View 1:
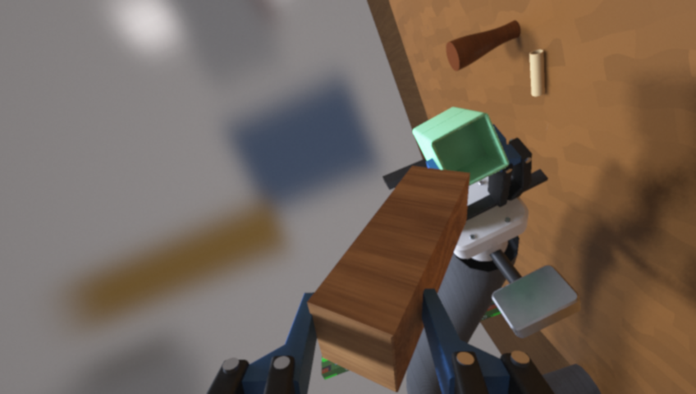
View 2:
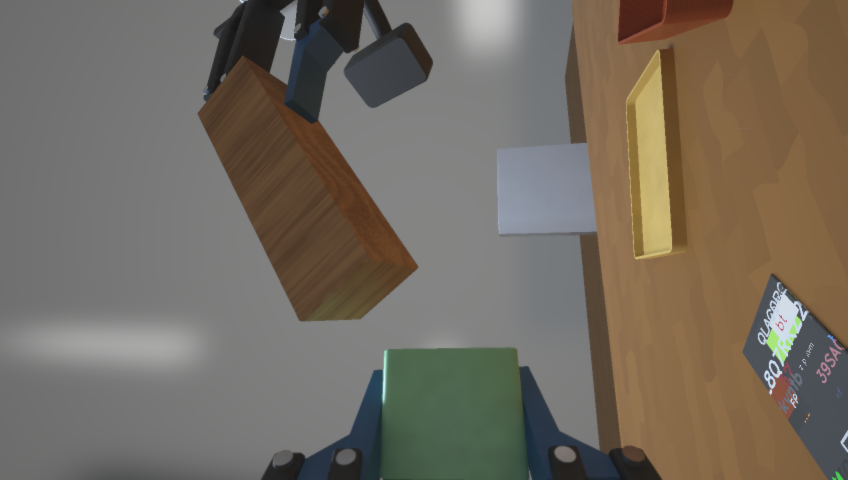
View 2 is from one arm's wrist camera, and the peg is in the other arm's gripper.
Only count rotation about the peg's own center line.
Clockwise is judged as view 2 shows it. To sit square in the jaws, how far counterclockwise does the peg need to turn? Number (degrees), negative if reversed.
4

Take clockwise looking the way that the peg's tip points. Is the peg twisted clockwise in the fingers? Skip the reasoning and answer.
no

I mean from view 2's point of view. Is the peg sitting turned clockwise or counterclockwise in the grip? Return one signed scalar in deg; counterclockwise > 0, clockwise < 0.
-4
